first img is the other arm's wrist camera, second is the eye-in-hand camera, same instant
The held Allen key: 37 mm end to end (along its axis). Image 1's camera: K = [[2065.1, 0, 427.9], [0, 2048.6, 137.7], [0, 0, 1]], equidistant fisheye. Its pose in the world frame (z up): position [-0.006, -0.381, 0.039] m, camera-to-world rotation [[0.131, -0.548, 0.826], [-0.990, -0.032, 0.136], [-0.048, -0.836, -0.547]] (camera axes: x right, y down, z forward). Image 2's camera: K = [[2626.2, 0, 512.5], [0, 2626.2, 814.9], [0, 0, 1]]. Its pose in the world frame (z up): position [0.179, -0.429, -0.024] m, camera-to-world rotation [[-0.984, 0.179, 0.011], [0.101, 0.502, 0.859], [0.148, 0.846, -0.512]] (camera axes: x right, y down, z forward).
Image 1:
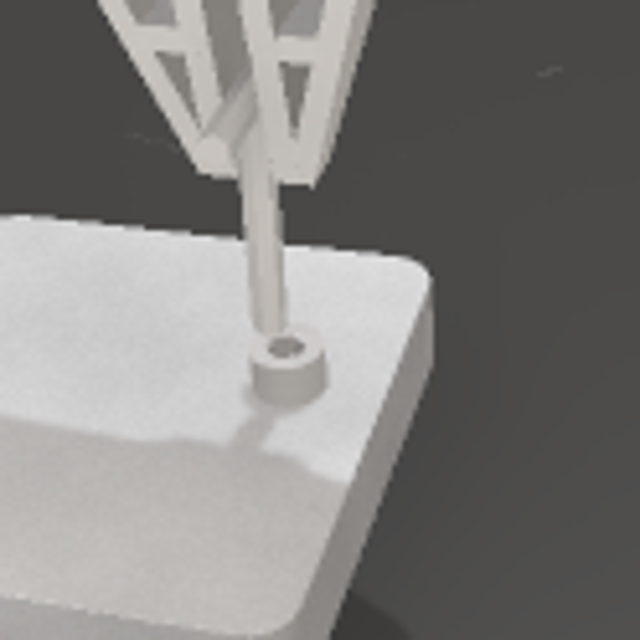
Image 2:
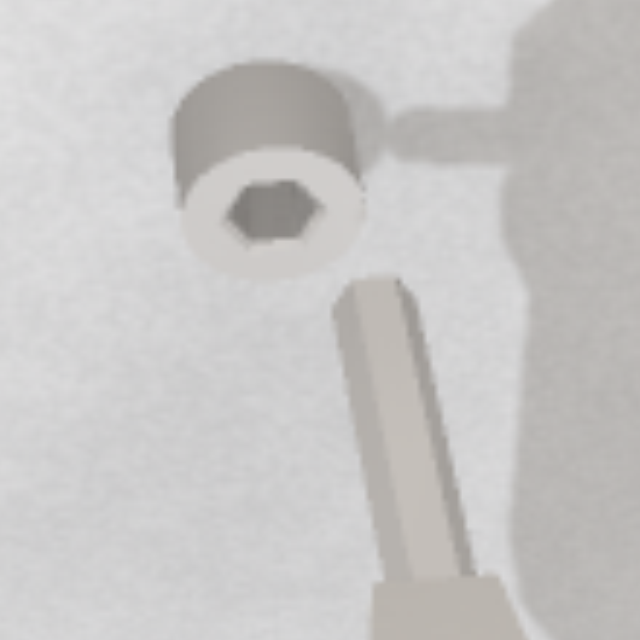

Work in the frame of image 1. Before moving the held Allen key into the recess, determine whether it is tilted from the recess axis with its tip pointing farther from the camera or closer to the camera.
Farther
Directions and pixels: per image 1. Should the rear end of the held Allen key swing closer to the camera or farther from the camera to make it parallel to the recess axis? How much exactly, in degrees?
Farther, 2°
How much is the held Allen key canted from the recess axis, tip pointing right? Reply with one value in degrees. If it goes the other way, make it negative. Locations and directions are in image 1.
-2
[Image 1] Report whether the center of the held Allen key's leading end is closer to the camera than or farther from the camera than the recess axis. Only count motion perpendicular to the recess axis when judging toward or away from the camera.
Closer
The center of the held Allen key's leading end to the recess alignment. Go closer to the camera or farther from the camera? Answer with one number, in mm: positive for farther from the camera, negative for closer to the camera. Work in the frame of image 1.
+4.0
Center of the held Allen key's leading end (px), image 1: (270, 327)
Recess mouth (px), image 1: (286, 345)
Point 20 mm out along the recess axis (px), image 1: (271, 214)
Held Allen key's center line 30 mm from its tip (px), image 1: (255, 124)
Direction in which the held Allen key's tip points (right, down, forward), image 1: [0.01, 0.82, 0.58]
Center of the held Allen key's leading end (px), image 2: (373, 300)
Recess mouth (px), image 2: (273, 216)
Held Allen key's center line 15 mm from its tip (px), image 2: (420, 527)
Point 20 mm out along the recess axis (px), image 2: (316, 525)
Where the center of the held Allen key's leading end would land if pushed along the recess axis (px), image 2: (358, 209)
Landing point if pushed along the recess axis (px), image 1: (274, 366)
